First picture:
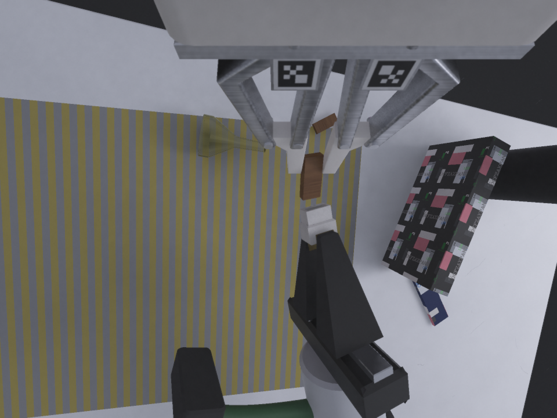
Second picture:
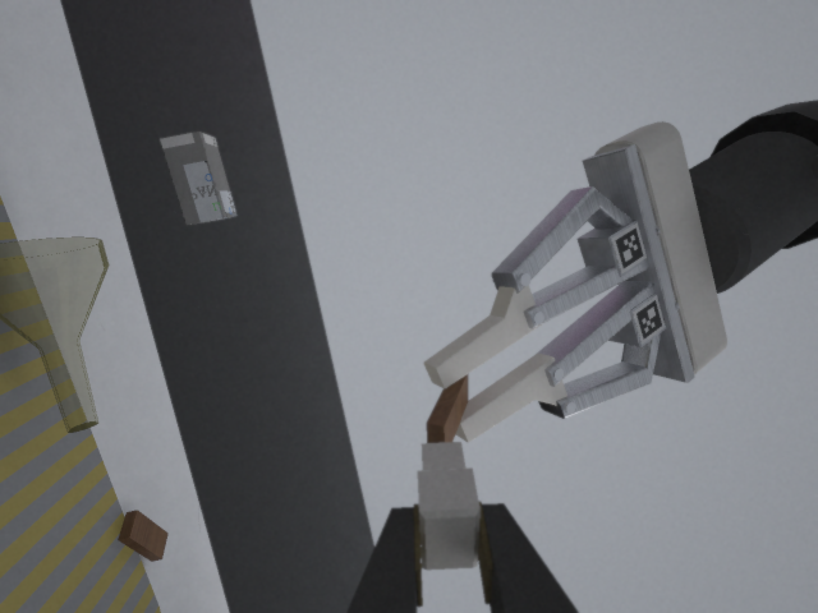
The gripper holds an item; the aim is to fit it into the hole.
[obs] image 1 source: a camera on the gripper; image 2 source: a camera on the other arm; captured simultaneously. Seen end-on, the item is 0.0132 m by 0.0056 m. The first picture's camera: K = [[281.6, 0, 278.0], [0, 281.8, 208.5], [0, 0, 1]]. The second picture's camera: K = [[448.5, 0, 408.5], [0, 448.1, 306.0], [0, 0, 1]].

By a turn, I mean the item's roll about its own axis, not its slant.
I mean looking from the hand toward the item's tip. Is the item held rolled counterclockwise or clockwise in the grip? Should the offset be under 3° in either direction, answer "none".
counterclockwise
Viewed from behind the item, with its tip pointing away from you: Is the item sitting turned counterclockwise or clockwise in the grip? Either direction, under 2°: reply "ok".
counterclockwise
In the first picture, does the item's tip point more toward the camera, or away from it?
away
